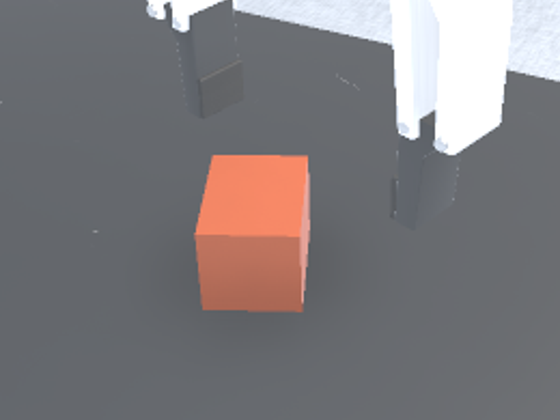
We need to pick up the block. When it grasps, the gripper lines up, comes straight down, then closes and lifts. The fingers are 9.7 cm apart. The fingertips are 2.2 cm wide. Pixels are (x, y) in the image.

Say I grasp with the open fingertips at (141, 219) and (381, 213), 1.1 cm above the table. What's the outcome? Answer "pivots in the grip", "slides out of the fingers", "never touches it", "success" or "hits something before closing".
success
